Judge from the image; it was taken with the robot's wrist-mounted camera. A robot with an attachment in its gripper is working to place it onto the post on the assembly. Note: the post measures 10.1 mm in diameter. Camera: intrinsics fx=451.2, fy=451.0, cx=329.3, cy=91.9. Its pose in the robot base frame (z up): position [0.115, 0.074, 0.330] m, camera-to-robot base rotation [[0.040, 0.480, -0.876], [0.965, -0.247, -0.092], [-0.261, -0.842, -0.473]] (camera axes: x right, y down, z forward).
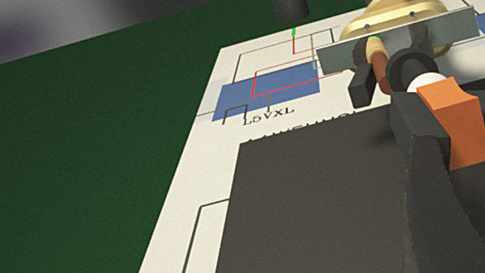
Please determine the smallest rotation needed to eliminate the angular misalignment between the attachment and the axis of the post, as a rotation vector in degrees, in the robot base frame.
[0, 0, -2]

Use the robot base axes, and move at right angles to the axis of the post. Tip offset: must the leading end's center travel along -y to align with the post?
Yes

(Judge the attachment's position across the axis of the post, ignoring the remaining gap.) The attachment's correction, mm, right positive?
-8.3 mm

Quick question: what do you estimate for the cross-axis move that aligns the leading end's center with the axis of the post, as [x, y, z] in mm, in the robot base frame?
[1.2, -9.9, -4.6]

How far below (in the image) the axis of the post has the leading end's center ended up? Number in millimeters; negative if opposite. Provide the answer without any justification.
-7.2

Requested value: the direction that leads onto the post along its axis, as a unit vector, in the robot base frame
[-0.97, 0.00, -0.25]

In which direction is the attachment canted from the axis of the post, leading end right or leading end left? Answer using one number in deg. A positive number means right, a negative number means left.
-2

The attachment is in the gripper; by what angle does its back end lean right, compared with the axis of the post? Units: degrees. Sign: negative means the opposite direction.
+2

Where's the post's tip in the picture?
(389, 85)

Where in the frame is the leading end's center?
(408, 71)

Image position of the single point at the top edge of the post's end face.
(390, 74)

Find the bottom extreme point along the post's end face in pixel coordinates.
(389, 95)

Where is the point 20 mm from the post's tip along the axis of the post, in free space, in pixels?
(394, 96)

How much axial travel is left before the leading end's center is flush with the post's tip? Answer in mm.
Can't tell exactly when looking along the axis: about 0 to 18 mm. A look from the side would settle it.

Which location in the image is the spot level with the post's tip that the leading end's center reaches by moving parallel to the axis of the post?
(408, 70)
